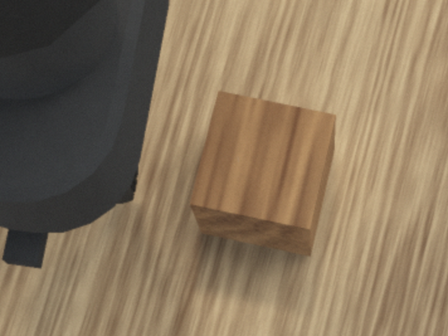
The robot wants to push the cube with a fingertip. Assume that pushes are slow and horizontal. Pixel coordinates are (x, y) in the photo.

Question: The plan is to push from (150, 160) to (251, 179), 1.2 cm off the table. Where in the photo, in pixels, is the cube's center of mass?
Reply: (266, 176)

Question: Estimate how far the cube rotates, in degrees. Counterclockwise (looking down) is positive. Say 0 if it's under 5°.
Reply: 0
